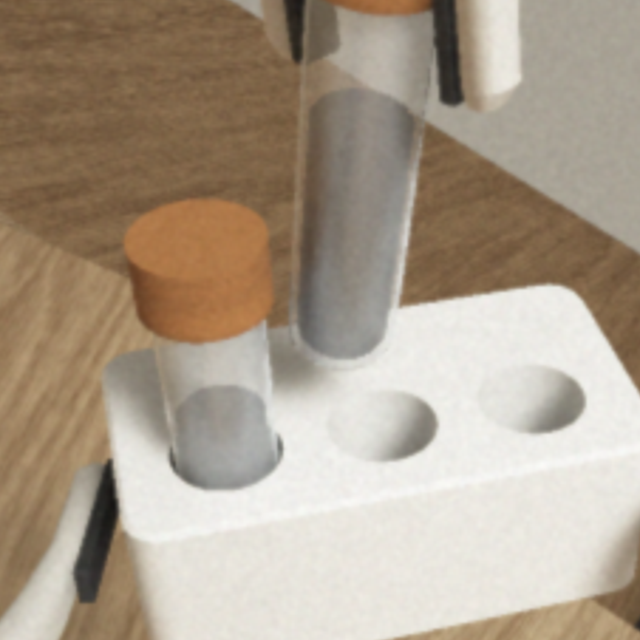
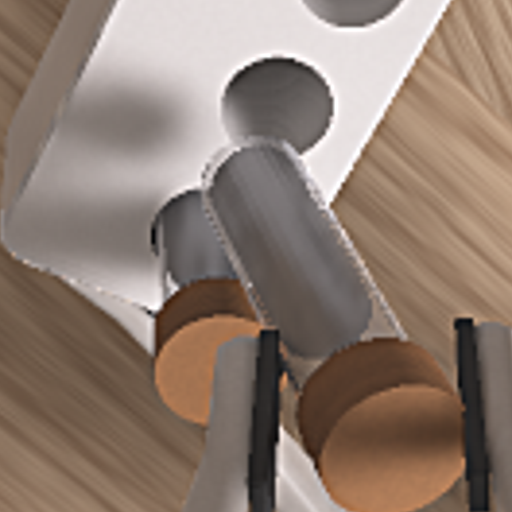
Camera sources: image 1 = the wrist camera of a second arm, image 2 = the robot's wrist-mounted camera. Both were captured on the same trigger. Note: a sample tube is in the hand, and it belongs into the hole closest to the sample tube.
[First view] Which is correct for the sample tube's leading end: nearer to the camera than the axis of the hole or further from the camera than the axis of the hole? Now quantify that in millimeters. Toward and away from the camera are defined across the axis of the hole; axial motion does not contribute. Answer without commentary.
Further, 1.6 mm

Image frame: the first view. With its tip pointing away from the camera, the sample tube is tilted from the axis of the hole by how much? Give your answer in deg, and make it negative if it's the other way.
8

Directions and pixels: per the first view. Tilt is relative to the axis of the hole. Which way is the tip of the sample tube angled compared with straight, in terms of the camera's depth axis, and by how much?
Away from the camera, 8°
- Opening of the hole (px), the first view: (382, 424)
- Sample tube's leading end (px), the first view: (340, 335)
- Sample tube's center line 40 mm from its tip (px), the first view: (371, 27)
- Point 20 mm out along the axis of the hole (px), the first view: (379, 289)
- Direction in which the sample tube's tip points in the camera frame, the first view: [-0.13, 0.63, 0.77]
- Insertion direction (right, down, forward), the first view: [-0.01, 0.72, 0.69]
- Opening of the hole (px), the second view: (277, 109)
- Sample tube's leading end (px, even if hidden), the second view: (251, 179)
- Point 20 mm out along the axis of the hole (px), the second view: (293, 189)
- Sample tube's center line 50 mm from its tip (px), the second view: (384, 428)
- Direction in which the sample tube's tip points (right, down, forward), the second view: [-0.32, -0.55, 0.77]
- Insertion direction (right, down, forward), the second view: [-0.16, -0.56, 0.81]
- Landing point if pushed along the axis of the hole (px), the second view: (243, 129)
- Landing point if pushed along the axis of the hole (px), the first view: (345, 417)

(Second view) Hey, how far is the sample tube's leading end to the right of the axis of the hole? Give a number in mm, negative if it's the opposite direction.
-4.5

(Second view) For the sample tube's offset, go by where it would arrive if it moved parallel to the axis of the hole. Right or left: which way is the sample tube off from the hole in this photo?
It's off to the left.
